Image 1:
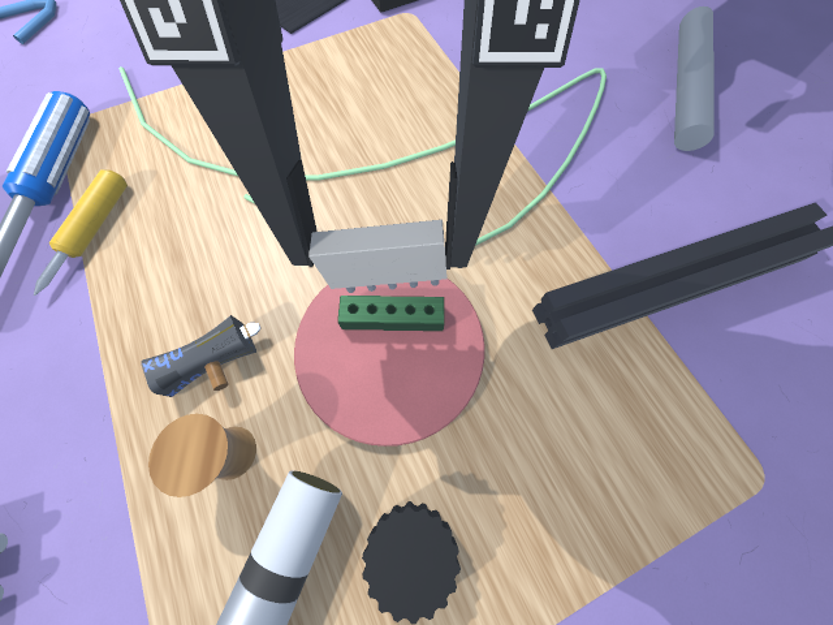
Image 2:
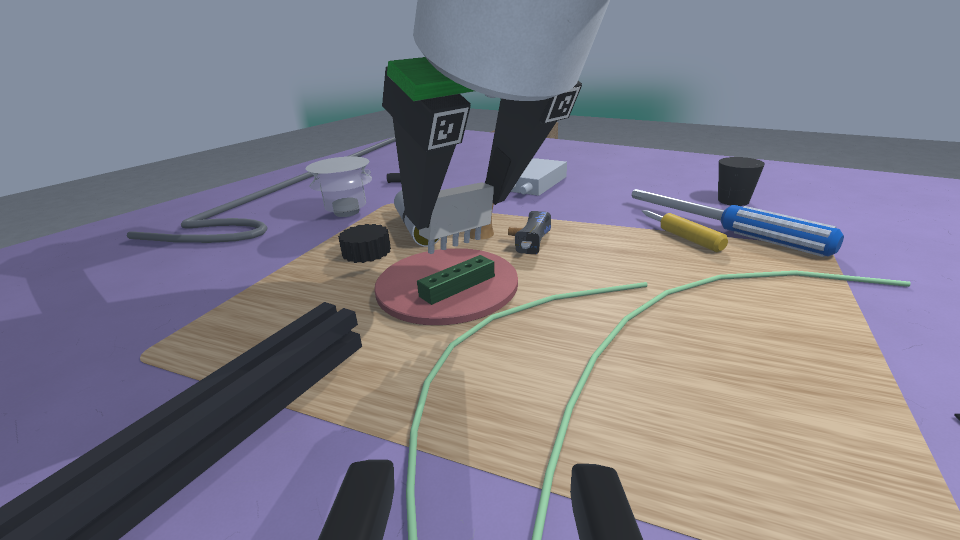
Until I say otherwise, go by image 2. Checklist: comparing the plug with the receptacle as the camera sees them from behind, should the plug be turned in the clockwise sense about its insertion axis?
Yes
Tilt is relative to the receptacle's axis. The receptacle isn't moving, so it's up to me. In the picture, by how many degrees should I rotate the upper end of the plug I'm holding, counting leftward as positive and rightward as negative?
7°
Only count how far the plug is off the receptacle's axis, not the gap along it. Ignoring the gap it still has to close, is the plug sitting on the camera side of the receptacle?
Yes
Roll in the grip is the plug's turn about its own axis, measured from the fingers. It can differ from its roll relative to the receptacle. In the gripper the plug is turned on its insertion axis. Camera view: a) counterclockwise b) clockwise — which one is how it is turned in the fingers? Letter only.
a
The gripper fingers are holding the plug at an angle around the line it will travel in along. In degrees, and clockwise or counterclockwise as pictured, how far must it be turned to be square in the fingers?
3 degrees, clockwise
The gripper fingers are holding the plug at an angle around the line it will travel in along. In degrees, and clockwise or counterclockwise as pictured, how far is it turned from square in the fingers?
3 degrees, counterclockwise
